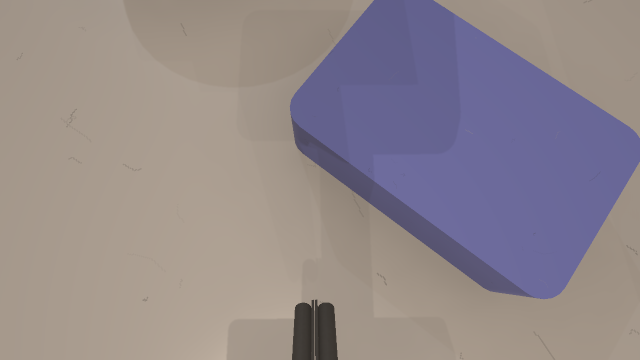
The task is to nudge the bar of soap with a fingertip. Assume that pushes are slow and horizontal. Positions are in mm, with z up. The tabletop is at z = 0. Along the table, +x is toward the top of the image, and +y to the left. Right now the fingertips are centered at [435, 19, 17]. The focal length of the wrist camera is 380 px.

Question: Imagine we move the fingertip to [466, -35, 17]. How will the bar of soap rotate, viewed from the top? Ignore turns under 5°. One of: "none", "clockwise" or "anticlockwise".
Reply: anticlockwise

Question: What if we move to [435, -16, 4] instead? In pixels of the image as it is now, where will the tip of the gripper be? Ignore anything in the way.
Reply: [431, 323]
